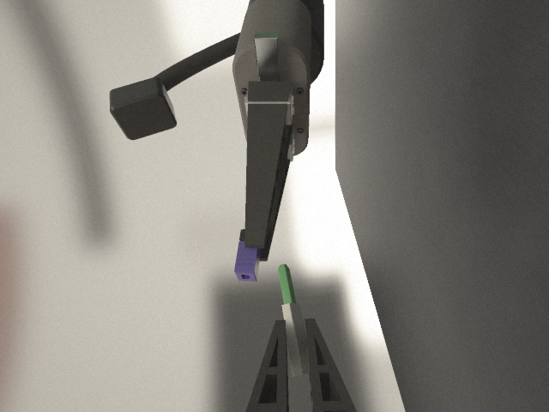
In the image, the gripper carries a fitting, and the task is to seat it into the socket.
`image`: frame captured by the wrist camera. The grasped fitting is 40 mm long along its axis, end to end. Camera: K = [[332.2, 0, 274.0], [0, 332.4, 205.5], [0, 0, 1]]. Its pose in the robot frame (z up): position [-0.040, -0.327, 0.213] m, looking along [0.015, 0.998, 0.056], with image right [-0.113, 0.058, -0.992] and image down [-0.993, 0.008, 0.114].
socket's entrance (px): (245, 277)
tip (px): (283, 264)
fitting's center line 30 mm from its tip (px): (298, 343)
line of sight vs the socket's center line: 69.0 degrees
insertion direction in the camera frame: [0.08, -0.83, 0.55]
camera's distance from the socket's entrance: 16.7 cm
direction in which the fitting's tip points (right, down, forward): [-0.18, -0.91, 0.38]
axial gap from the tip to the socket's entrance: 5.2 mm
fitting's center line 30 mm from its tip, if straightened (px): (277, 343)
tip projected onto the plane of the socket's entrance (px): (284, 253)
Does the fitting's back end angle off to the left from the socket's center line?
no
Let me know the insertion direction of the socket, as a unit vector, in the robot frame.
[0.82, 0.55, -0.15]
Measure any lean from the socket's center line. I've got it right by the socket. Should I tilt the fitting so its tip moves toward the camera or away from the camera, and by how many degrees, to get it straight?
Tip away from the camera, 9.8°
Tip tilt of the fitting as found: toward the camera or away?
As found, the tip is tilted 9.8° toward the camera.
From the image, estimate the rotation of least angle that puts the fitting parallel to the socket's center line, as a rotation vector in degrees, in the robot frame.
[-6, 12, 12]
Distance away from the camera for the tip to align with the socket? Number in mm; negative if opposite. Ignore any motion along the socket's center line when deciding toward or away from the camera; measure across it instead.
+31.0
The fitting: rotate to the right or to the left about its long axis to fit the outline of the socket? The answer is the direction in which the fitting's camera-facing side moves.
right
